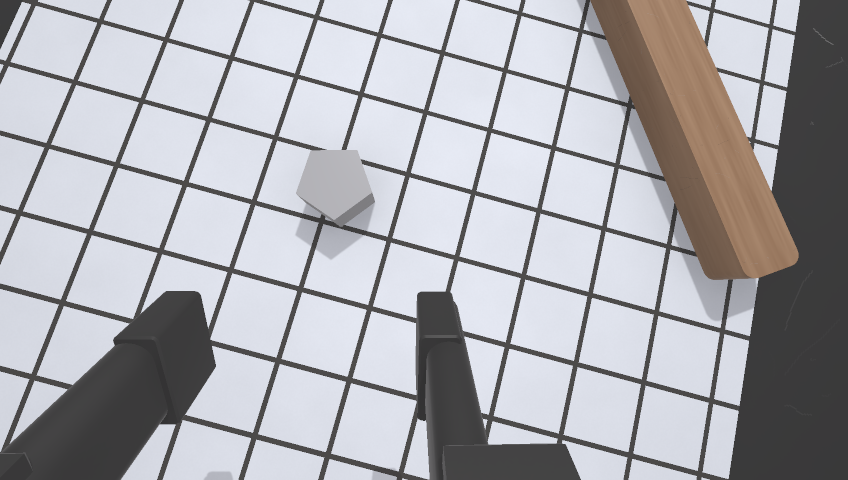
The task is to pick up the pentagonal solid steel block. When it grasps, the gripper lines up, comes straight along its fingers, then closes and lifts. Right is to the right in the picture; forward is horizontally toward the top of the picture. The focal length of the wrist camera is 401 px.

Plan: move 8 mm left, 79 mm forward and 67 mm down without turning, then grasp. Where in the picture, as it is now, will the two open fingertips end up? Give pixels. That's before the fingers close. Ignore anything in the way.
[272, 146] and [396, 148]

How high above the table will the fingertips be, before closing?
13 mm

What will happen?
It's held firmly, and lifts cleanly.

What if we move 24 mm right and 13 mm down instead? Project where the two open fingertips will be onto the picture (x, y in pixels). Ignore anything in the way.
[307, 326] and [489, 326]

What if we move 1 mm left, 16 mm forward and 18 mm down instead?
[235, 277] and [410, 277]

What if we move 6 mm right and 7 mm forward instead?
[231, 305] and [435, 305]

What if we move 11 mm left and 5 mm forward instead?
[172, 314] and [379, 314]

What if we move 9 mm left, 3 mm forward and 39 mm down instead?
[236, 313] and [390, 313]

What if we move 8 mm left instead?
[180, 331] and [388, 330]

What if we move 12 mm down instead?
[228, 325] and [415, 325]
